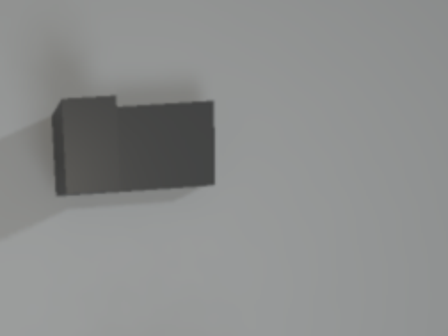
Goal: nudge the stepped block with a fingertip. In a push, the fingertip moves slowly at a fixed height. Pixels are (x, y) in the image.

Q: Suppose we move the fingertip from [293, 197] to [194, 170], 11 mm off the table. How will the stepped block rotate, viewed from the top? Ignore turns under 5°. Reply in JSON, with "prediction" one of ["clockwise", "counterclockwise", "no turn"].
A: {"prediction": "no turn"}

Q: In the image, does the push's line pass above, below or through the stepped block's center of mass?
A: Through it

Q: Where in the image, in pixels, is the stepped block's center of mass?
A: [115, 149]

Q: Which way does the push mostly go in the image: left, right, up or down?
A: left
